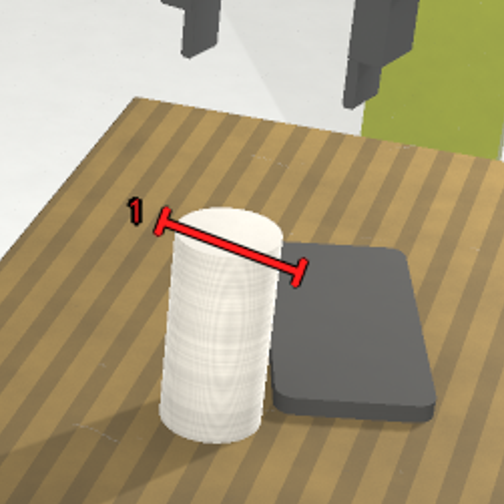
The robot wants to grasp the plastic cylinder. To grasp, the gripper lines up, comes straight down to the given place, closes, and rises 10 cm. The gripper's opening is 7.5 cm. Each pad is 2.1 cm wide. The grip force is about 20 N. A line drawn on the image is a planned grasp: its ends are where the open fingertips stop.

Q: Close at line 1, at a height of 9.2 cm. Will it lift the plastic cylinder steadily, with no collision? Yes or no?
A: Yes
